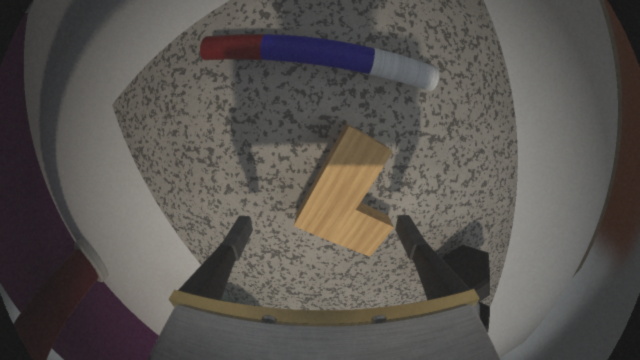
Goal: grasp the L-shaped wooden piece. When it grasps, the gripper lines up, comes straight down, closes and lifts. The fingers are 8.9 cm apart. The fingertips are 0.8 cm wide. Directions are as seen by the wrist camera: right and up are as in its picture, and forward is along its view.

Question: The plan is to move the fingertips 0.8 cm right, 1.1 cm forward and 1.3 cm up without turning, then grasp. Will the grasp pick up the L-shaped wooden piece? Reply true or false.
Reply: true
